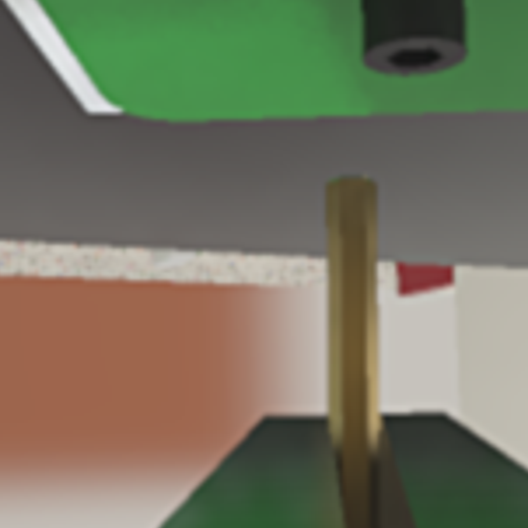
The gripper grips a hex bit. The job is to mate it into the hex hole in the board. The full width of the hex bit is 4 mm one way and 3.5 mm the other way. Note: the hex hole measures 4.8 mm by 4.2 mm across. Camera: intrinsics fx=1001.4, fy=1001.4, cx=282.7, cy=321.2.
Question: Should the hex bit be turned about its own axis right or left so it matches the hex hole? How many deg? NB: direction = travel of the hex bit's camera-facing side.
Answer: Hard to tell from this view: somewhere between 22° left and 11° right. A closer look or another angle would help.
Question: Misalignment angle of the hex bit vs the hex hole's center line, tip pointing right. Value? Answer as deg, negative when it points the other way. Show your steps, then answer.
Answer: Tip at [351, 180]
20 mm back along its center line: [354, 436]
If it were straight, that would be at [358, 437]
The difference has a component of 5.2 px left
At about 13.04 px/mm, that's 5.2 / 13.04 = 0.4 mm
Its back end leans asin(0.4 / 20) = 1° that way, so its tip points right
Answer: 1
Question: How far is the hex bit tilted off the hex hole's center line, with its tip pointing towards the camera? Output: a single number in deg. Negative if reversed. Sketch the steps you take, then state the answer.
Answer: If it were straight, the hex bit would be seen about 76° from end-on
It's seen about 78° from end-on
Its back end leans 78 - 76 = 2° farther from the camera, so its tip points closer to the camera
Answer: 2
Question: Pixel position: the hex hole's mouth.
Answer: [414, 58]
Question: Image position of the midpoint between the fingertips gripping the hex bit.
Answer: [353, 507]
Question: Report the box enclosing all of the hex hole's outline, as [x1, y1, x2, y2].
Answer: [385, 48, 444, 67]
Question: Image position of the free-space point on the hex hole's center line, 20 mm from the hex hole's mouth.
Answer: [424, 310]
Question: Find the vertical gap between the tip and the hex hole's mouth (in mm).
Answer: 9.6 mm
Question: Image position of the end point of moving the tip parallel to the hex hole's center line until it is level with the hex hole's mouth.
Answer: [347, 62]
